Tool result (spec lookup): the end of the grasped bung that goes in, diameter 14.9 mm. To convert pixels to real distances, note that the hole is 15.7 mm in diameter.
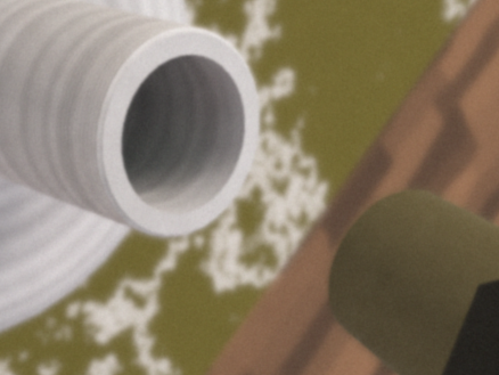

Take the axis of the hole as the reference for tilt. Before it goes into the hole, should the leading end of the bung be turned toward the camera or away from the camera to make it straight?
toward
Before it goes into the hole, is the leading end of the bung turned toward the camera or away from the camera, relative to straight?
away
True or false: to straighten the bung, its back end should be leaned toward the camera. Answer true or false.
false
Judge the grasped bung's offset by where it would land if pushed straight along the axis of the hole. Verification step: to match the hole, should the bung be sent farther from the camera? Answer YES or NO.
YES
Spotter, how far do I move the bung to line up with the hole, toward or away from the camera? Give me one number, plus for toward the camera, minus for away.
-3.4 mm
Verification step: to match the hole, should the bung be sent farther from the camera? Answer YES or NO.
YES
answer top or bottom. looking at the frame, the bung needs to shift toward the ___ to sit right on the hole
top
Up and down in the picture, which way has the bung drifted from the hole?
Down
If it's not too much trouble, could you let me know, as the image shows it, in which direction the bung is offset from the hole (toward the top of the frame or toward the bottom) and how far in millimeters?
Toward the bottom of the frame, 5.2 mm
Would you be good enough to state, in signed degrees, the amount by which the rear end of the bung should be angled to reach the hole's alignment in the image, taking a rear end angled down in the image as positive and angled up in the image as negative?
-10.3°
